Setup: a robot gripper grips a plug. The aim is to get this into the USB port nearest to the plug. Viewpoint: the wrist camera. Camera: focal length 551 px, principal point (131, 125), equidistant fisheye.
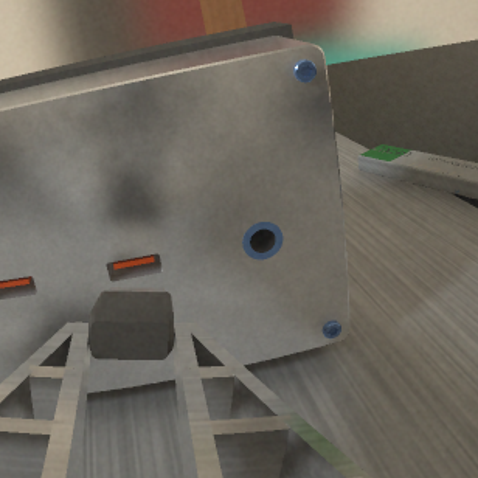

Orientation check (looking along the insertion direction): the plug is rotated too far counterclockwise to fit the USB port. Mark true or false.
False
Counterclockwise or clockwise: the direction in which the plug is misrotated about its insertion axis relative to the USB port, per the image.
clockwise
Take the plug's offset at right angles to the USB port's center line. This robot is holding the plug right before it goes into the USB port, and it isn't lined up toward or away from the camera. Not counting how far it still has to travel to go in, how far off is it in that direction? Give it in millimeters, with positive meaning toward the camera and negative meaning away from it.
-3 mm
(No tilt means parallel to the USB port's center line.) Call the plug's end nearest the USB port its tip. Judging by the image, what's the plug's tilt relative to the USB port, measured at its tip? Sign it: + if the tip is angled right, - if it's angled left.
2°
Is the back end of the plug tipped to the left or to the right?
left
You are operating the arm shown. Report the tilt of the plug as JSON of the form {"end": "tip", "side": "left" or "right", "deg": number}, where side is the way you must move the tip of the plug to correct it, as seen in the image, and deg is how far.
{"end": "tip", "side": "left", "deg": 2}
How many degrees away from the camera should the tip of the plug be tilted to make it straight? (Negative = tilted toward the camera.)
-19°
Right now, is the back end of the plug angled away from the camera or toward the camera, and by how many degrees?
Toward the camera, 19 degrees
